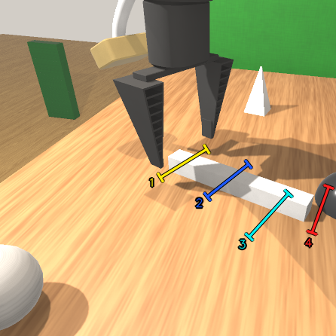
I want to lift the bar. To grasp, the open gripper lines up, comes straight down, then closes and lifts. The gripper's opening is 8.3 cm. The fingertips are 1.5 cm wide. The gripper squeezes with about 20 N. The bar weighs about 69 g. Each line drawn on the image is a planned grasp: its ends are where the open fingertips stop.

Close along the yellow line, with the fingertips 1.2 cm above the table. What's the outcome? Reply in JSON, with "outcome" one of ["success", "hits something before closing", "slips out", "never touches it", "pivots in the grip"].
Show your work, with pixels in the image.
Open fingertips: (160, 177) and (206, 149)
Way in: clear.
The fingers overlap it by 0.9 cm from their tips.
Width at the pads: 2.2 cm
Once gripped, the pads press on it head-on.
Weight: about 69 g
Center of mass: (235, 181), 7.1 cm horizontally from the middle of where it's gripped
The pads can hold that.
Answer: {"outcome": "success"}
